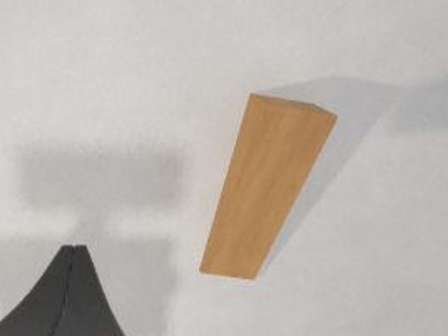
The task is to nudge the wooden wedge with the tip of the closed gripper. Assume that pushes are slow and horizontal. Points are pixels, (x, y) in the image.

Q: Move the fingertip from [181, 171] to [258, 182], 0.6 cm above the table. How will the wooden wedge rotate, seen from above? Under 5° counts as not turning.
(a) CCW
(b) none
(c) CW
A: a
